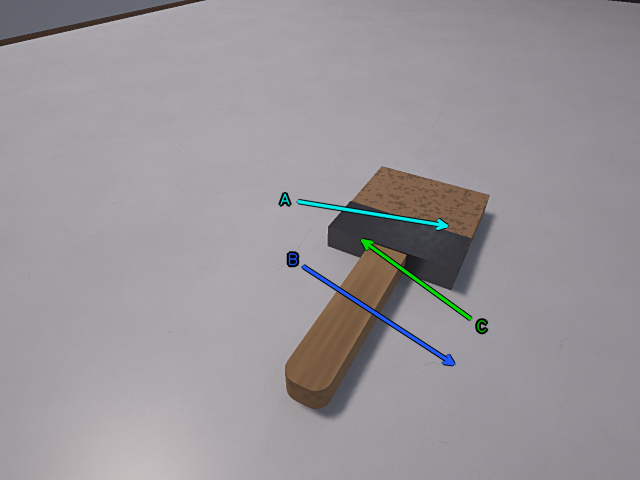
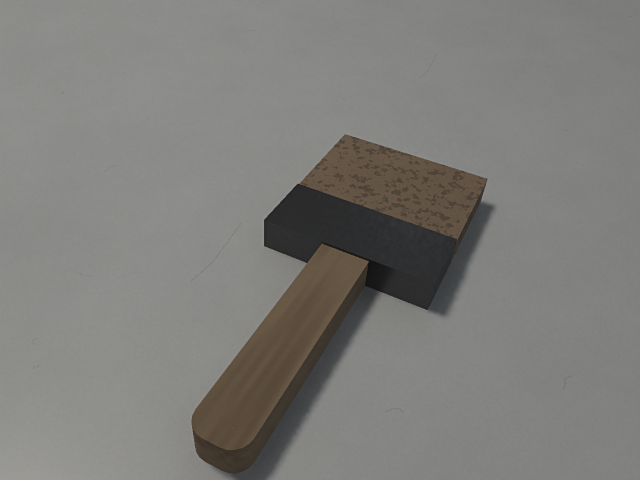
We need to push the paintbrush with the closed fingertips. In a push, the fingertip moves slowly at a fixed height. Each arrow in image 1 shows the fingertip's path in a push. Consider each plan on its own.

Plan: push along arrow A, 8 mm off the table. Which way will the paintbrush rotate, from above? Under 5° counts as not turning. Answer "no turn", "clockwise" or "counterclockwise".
clockwise

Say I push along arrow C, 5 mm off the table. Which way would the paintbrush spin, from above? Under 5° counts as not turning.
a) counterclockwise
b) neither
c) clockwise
c
